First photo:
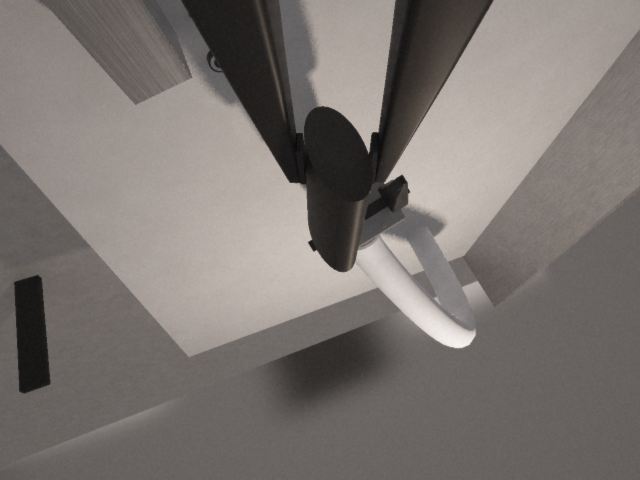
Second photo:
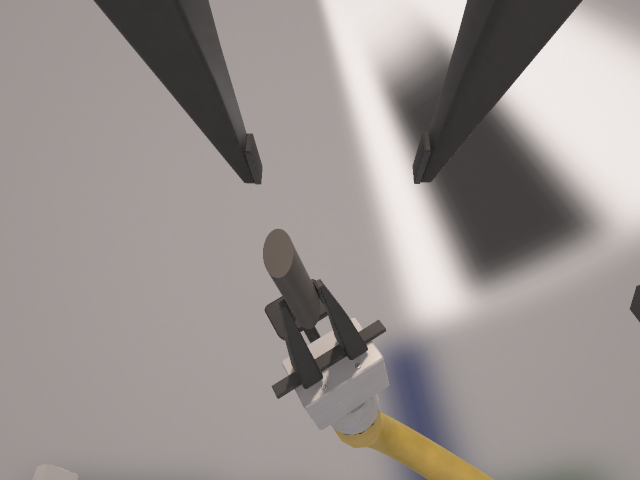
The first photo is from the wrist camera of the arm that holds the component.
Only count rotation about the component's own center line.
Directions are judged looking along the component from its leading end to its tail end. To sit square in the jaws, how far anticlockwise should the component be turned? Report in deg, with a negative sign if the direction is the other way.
19
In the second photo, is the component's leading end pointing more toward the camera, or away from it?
toward
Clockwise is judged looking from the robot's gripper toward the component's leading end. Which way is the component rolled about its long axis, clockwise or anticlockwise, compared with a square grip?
anticlockwise
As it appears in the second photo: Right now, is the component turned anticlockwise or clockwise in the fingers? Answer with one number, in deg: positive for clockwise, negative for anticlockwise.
19
